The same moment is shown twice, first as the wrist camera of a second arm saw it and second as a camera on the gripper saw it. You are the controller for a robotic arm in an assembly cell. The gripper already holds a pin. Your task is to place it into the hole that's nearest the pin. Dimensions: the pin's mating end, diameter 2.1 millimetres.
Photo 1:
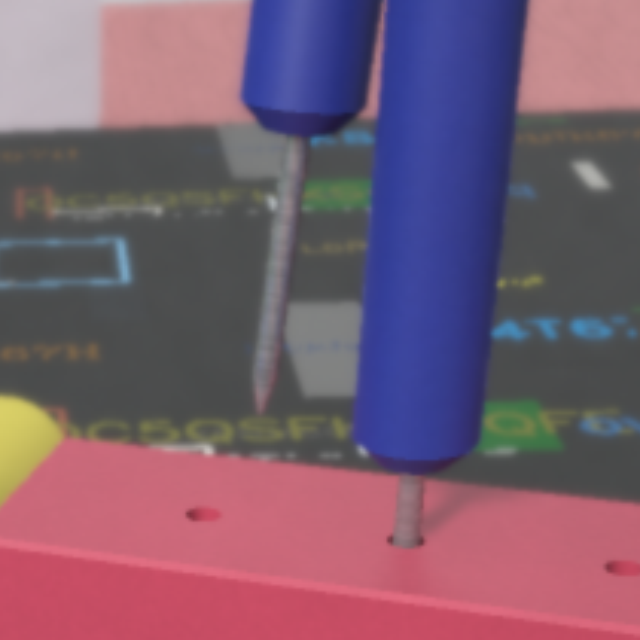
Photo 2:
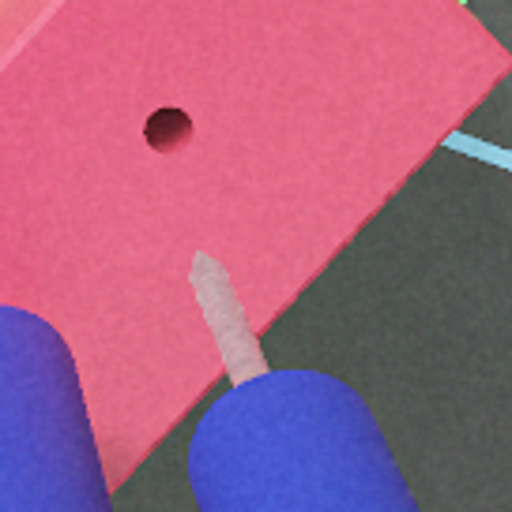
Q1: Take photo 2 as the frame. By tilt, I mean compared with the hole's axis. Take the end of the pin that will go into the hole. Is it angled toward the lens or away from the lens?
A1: Toward the lens
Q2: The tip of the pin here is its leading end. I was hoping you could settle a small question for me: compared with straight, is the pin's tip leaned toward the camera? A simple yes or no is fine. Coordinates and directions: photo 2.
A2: Yes
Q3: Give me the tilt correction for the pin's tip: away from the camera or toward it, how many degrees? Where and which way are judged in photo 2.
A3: Away from the camera, 7°
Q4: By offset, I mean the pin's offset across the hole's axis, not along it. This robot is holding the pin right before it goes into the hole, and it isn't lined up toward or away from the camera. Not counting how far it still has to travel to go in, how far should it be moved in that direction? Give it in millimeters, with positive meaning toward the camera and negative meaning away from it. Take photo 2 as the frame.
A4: +5 mm
